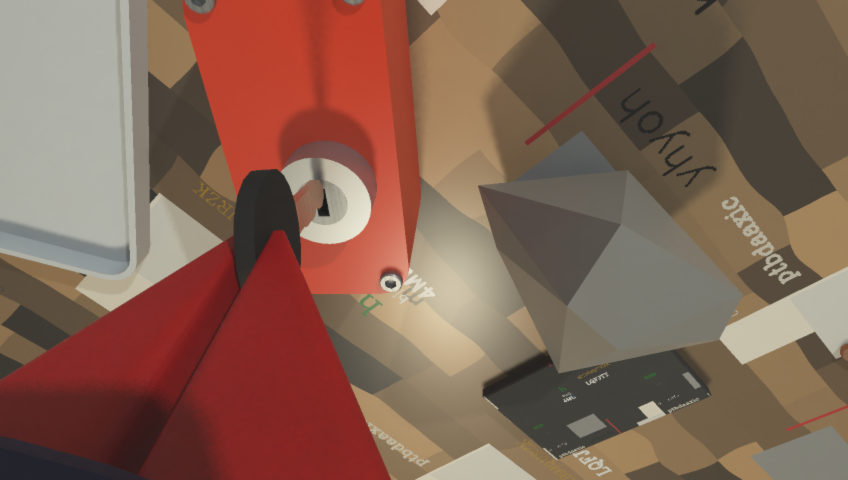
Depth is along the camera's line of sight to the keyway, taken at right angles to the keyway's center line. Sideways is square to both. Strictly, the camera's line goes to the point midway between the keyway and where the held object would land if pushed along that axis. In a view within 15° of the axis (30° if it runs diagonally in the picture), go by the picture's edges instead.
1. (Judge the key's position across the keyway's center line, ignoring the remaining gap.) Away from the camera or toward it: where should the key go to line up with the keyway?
Away from it
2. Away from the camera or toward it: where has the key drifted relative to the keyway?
Toward it
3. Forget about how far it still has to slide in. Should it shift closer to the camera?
No
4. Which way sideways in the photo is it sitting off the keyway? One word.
left
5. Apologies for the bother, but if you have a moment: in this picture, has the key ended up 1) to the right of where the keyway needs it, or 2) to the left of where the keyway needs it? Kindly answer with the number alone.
2
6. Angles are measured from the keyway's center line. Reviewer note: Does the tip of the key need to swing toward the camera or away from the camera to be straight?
The tip needs to swing 15° toward the camera.
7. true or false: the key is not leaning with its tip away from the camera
false
